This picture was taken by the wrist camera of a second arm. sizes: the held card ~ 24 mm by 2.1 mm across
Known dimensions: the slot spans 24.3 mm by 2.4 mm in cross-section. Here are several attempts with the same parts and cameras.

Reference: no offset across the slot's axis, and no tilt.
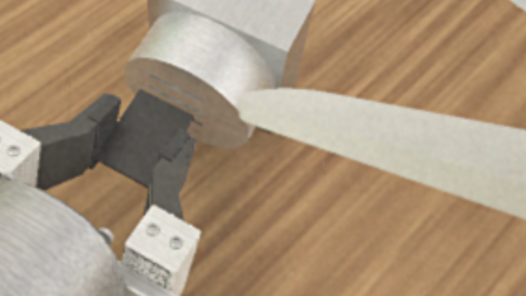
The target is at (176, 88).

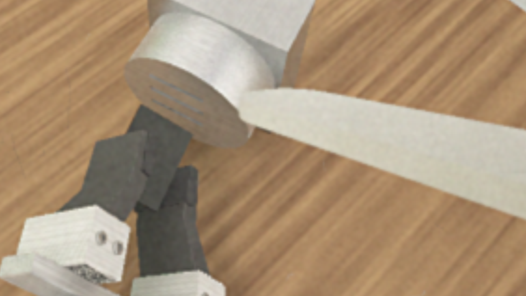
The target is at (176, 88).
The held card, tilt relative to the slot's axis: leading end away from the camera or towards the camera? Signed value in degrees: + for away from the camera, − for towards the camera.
-8

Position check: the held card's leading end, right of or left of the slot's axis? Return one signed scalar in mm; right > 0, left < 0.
3.4

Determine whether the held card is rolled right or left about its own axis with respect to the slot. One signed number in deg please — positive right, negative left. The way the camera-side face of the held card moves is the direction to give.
29

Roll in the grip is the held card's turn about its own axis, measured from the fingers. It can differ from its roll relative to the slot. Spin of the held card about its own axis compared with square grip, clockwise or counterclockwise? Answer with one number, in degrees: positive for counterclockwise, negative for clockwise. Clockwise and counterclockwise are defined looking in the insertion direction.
28
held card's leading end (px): (166, 119)
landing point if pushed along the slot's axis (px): (180, 97)
